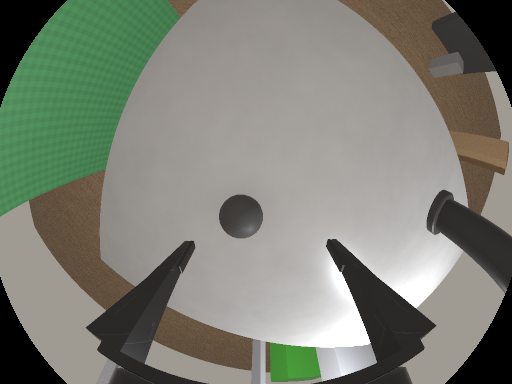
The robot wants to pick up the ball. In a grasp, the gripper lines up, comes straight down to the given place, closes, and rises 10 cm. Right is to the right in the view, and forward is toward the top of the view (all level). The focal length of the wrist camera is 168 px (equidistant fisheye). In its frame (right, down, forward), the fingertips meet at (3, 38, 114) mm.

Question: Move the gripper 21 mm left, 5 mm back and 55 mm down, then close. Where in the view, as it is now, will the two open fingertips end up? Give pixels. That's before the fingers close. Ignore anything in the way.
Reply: (194, 216) and (287, 216)

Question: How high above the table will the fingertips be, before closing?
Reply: 23 mm

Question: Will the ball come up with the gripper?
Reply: Yes.

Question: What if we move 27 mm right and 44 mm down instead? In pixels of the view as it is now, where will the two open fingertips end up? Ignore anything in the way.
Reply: (237, 218) and (335, 215)

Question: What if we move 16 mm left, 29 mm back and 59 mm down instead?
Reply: (203, 234) and (289, 234)
